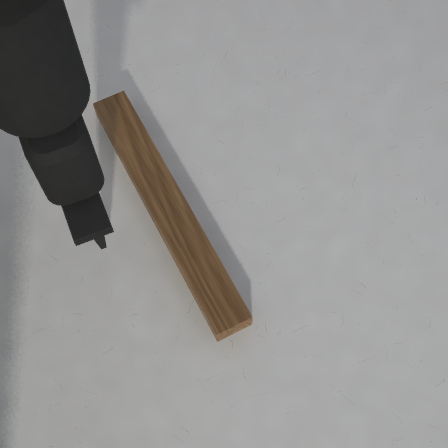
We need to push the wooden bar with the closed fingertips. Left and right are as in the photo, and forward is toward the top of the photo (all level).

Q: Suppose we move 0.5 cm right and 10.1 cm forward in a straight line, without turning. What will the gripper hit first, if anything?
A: The wooden bar
